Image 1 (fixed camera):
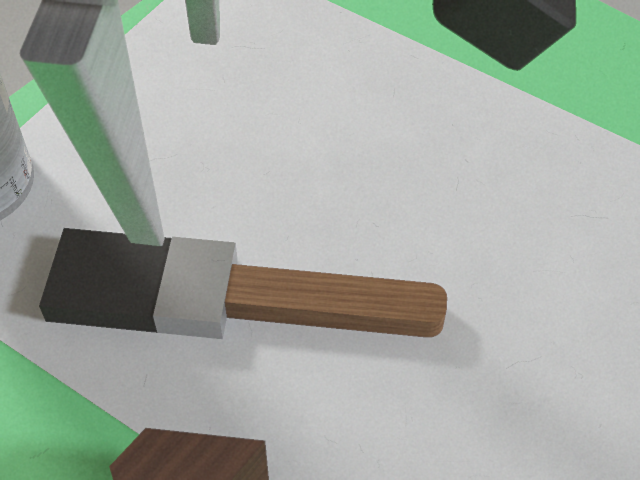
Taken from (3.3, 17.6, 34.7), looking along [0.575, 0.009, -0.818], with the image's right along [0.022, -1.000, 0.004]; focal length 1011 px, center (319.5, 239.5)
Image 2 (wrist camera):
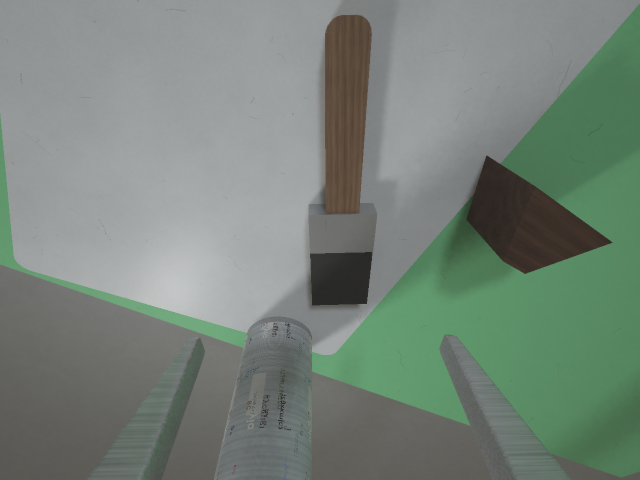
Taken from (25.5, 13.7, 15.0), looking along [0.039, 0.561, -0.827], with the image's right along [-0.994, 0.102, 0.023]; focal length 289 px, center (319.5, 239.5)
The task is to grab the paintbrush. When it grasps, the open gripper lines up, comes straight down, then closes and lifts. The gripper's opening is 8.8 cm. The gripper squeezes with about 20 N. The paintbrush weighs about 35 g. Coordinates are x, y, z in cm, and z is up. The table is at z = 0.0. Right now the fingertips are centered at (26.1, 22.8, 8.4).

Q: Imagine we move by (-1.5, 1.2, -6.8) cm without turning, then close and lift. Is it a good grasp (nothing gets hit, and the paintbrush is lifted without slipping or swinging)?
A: No.
